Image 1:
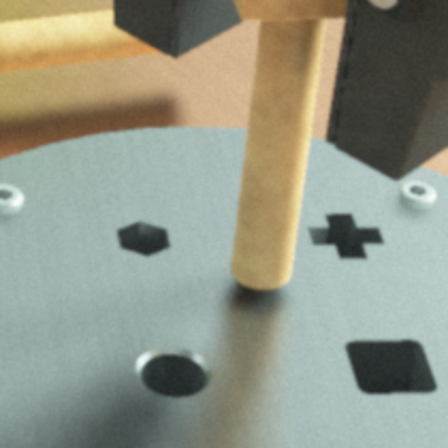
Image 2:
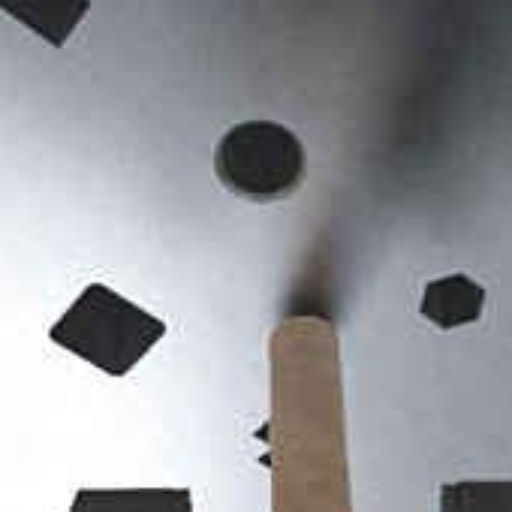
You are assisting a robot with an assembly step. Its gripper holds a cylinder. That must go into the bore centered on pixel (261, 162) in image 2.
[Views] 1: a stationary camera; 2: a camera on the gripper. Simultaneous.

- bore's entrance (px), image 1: (173,372)
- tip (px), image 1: (260,270)
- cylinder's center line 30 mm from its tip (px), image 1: (286,70)
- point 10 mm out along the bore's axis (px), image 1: (182,307)
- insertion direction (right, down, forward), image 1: [-0.11, 0.83, 0.55]
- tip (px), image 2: (304,344)
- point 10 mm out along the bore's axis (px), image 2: (259,219)
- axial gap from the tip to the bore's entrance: 2 mm
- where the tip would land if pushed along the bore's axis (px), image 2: (303,332)
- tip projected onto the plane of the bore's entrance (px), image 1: (258,283)

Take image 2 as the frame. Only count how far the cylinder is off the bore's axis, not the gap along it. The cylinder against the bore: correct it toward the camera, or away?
toward the camera

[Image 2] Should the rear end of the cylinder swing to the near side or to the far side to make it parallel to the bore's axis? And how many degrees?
0°

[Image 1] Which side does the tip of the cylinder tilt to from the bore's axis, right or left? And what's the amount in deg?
right, 1°

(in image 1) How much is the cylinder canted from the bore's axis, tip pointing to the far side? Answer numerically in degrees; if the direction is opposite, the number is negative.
-1
